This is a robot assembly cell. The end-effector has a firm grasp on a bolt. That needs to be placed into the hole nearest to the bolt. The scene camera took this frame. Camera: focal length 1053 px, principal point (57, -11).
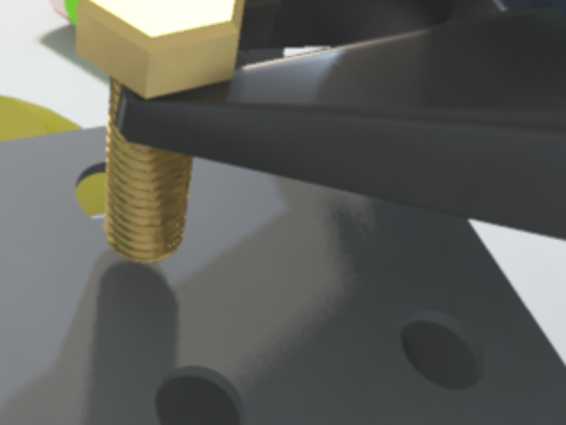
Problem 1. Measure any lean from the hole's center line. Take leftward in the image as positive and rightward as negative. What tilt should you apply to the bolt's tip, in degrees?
8°
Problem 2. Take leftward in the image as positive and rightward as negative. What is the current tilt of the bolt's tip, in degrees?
-8°
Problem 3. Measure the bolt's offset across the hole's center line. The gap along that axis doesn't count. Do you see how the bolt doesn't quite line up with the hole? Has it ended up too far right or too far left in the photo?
It's ended up too far right.
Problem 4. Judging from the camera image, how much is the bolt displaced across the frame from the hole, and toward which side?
7.9 mm toward the right
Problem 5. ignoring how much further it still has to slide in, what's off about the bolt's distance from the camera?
it's too close
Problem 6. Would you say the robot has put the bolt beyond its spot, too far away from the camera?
No
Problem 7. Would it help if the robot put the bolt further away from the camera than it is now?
Yes
